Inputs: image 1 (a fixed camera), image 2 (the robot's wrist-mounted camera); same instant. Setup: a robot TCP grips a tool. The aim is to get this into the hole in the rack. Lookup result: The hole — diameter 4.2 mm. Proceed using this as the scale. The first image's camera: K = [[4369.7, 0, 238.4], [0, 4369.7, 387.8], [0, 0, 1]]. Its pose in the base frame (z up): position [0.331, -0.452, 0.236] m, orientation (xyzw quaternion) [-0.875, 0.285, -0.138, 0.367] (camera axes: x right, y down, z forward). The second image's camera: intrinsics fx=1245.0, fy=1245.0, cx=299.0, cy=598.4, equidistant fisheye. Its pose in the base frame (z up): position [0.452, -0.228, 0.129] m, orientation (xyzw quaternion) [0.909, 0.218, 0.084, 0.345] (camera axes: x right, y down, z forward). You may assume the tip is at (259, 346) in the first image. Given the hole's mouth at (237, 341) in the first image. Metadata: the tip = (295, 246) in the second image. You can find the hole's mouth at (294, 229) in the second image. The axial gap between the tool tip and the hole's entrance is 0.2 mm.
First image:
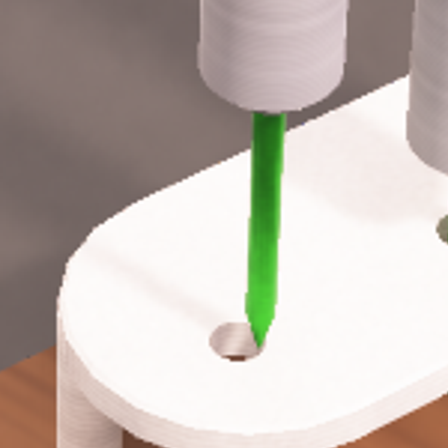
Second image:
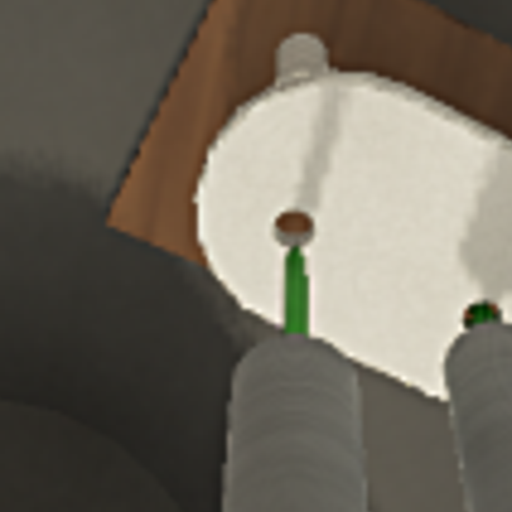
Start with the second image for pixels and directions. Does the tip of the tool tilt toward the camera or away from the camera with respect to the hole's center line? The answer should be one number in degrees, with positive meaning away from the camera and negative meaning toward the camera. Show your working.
If it were straight, the tool would be seen about 25° from end-on
It's seen about 25° from end-on
Its rear end leans 25 - 25 = 0°
Answer: 0
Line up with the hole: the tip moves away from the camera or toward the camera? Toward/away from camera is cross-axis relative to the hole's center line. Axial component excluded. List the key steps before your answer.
The second image: tip at (295, 246), hole at (294, 229)
The first image: tip at (259, 346), hole at (237, 341)
Let g be the gap along the axis, d the offset away from the second image's camera, and s the offset to the right in the second image
s ≈ 0.1 mm
In the second image it looks 1.6 mm out along the axis: 0.42 g + 0.91 d = 1.6
In the first image it looks -0.3 mm out along the axis: 0.73 g - 0.29 d + 0.62 s = -0.3
Solving: g = 0.2 mm, d = 1.7 mm
Answer: toward
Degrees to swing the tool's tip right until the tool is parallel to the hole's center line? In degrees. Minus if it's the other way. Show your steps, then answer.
Tip at (295, 246)
30 mm back along its center line: (295, 415)
If it were straight, that would be at (295, 416)
The difference has a component of 0.1 px left
At about 13.26 px/mm, that's 0.1 / 13.26 = 0.0 mm
Its rear end leans asin(0.0 / 30) = 0° that way
Answer: 0
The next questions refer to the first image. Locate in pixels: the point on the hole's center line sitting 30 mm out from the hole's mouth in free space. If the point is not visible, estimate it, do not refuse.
(251, 17)
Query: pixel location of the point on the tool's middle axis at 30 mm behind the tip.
(273, 21)
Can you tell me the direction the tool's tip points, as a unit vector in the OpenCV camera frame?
[-0.03, 0.72, 0.69]
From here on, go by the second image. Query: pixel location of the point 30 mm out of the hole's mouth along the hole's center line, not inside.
(293, 396)
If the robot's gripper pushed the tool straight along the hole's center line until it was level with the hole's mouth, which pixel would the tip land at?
(295, 245)
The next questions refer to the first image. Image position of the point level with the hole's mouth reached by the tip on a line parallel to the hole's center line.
(259, 347)
